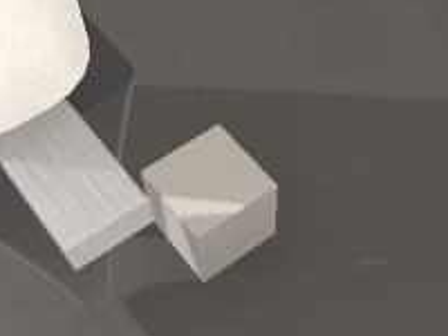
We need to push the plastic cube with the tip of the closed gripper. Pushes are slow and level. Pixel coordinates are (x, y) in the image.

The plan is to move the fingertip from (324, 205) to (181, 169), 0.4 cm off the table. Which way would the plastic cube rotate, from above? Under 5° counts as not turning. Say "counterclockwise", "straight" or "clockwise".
counterclockwise
